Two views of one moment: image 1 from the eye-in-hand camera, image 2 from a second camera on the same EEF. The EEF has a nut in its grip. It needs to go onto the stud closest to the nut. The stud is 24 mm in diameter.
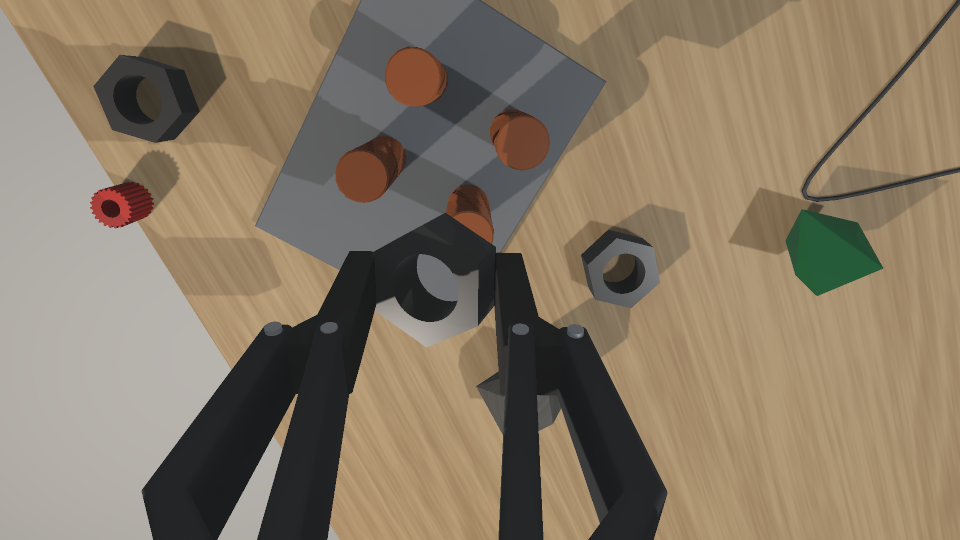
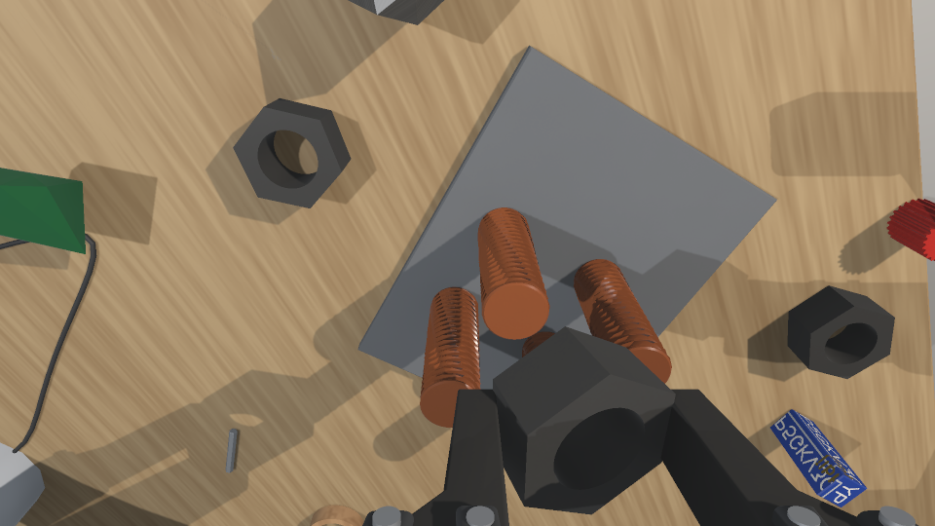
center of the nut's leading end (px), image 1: [446, 270]
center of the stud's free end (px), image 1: [468, 236]
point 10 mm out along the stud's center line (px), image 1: [468, 242]
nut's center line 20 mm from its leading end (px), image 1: [425, 288]
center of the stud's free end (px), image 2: [515, 313]
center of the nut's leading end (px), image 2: [558, 395]
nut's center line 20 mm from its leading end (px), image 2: [599, 448]
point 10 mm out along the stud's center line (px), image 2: [518, 329]
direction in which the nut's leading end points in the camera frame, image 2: [-0.33, -0.42, 0.85]
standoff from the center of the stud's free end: 44.1 mm
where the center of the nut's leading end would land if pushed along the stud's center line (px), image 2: [539, 308]
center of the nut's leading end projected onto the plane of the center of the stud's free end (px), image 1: [450, 239]
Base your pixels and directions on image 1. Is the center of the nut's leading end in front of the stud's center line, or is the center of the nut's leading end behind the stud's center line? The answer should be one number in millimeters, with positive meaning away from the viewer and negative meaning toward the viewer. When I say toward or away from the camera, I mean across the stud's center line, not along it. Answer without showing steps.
2.2
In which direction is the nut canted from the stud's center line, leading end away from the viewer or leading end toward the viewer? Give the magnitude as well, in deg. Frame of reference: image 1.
toward, 2 degrees
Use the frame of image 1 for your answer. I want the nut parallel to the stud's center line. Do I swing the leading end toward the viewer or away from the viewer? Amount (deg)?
away, 2 degrees
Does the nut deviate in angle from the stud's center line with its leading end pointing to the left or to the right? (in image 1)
right
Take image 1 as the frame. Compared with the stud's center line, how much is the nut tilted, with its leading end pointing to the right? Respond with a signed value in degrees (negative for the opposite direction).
19
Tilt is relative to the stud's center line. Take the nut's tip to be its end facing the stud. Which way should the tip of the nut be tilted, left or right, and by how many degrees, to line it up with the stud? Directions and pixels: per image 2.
Right, 19 degrees
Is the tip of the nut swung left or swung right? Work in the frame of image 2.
It's swung left.
